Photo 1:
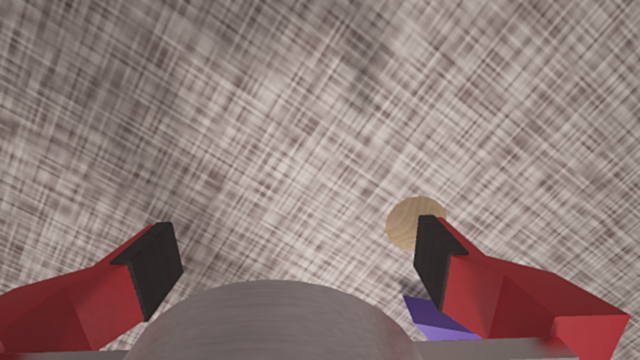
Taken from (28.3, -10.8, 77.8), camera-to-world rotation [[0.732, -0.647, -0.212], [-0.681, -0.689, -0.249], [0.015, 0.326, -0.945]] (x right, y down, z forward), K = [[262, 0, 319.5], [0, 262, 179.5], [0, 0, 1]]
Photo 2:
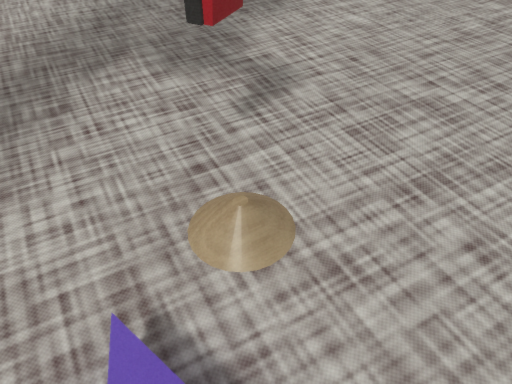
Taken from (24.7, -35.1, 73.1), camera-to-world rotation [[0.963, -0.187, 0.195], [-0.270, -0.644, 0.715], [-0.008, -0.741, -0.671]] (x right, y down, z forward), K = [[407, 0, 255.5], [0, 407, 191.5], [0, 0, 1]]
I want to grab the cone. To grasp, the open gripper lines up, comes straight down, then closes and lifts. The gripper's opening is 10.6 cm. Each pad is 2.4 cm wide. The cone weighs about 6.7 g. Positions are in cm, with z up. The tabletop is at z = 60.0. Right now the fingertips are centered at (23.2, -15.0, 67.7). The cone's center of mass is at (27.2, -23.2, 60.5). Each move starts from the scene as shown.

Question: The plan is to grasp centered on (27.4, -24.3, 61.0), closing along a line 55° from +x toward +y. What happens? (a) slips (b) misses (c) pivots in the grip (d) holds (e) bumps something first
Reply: e

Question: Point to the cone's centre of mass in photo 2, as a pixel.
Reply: (241, 220)

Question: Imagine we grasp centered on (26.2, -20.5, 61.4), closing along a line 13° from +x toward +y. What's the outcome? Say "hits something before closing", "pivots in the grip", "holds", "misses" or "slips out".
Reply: misses
